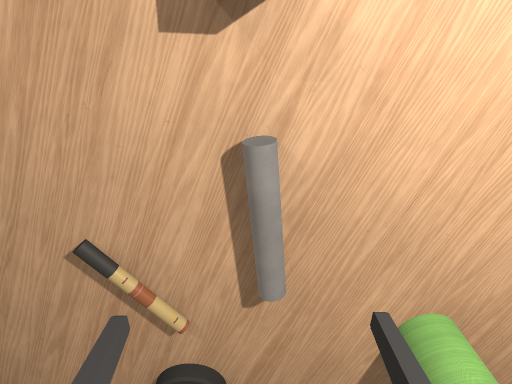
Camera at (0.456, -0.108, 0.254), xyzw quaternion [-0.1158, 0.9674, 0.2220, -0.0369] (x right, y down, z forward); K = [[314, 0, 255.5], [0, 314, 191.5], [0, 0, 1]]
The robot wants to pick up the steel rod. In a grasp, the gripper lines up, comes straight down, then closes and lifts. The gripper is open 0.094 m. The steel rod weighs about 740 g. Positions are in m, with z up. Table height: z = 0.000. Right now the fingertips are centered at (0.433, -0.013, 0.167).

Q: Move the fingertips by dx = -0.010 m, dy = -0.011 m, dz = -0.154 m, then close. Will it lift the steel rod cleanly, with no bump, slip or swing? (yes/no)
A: no
